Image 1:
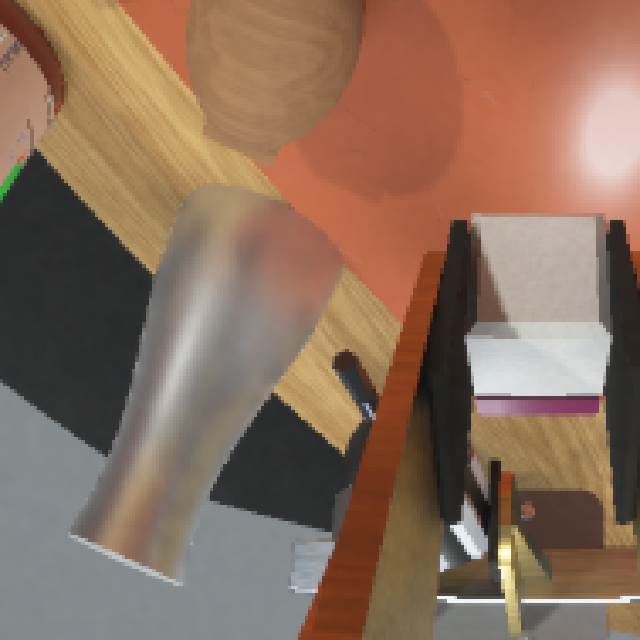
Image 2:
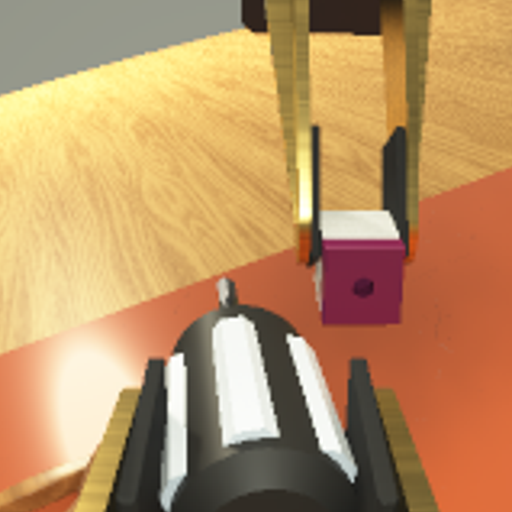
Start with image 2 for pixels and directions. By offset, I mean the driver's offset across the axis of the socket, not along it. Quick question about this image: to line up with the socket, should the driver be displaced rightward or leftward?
It should be displaced rightward.
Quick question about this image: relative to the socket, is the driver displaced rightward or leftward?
It's displaced leftward.
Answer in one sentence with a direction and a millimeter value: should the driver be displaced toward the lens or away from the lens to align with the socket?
It should be displaced 3.6 mm away from the lens.
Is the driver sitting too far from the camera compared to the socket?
No
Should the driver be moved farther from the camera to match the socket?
Yes
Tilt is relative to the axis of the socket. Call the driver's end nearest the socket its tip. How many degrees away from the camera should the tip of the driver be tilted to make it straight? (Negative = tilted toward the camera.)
-2°
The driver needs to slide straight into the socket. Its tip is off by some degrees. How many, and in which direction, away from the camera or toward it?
2 degrees, away from the camera.
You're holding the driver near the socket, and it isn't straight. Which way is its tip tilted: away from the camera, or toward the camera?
away
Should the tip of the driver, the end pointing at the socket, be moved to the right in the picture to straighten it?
Yes
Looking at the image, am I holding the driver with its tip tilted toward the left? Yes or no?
Yes
